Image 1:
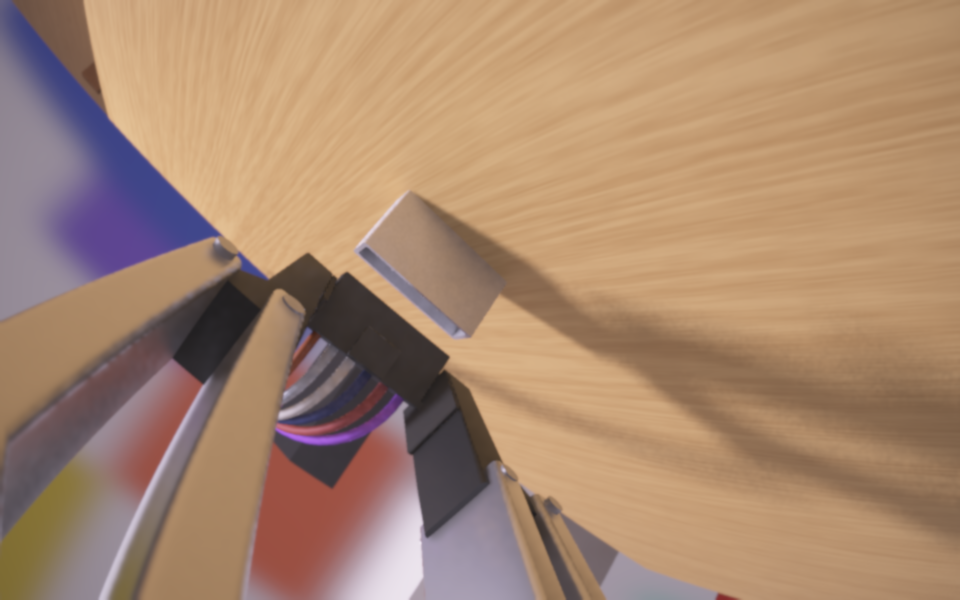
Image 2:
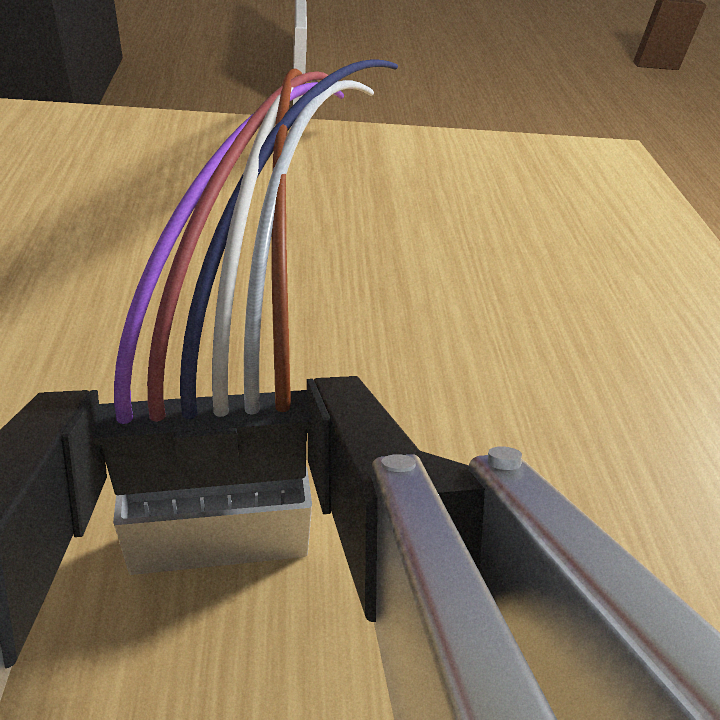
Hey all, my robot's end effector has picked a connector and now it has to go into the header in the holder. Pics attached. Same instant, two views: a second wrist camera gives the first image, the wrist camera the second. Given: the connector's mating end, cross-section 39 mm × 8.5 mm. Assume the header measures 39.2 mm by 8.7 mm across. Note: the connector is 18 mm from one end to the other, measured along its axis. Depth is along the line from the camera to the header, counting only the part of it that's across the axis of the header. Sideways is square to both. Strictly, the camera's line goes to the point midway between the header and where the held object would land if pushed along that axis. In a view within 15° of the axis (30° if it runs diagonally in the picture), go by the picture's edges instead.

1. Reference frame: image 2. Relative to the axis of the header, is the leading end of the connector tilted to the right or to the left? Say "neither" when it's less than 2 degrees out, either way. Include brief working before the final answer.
Leading end at (212, 471)
10 mm back along its center line: (208, 439)
If it were straight, that would be at (209, 442)
The difference has a component of 0.6 px to the left
At about 5.09 px/mm, that's 0.6 / 5.09 = 0.1 mm
Its back end leans asin(0.1 / 10) = 1° that way, so its leading end points to the right
So: neither
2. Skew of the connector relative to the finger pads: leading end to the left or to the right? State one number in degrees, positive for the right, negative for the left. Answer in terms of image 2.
+1
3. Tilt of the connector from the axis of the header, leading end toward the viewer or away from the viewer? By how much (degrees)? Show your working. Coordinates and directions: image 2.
If it were straight, the connector would be seen about 36° from end-on
It's seen about 40° from end-on
Its back end leans 40 - 36 = 4° away from the viewer, so its leading end points toward the viewer
So: 4 degrees toward
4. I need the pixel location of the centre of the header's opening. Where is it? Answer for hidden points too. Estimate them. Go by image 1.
(412, 294)
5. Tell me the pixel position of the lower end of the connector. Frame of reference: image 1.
(396, 316)
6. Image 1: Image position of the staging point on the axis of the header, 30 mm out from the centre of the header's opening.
(351, 376)
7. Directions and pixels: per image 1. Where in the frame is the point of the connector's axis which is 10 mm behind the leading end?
(375, 344)
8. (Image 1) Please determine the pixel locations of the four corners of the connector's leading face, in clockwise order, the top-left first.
(340, 274), (347, 270), (451, 357), (439, 356)
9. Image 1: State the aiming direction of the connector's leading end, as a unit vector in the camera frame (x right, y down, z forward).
[0.53, -0.77, 0.35]
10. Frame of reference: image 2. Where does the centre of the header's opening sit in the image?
(215, 493)
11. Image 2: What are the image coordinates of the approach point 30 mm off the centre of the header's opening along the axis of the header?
(206, 403)
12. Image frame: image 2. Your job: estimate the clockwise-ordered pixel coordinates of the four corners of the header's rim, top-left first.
(124, 484), (301, 470), (305, 502), (120, 519)
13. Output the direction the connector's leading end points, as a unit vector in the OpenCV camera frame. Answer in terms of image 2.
[-0.07, 0.75, 0.65]
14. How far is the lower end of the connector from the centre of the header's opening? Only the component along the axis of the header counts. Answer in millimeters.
8.3 mm
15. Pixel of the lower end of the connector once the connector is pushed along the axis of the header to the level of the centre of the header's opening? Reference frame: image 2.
(214, 493)
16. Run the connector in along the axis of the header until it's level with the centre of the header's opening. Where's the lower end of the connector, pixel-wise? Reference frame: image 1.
(412, 294)
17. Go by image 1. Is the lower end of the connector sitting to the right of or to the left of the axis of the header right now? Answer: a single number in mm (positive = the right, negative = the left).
+0.1
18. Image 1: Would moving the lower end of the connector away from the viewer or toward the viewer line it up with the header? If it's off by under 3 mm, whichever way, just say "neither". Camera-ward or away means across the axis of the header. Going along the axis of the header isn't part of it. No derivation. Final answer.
neither
